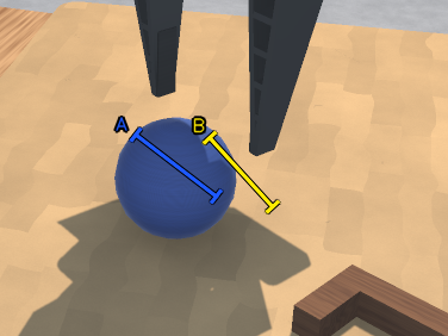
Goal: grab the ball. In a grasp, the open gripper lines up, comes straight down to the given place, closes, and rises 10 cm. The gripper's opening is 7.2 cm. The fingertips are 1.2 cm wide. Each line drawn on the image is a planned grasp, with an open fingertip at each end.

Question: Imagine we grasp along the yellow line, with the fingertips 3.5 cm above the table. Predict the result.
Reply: A finger catches its edge, and pushes it aside.
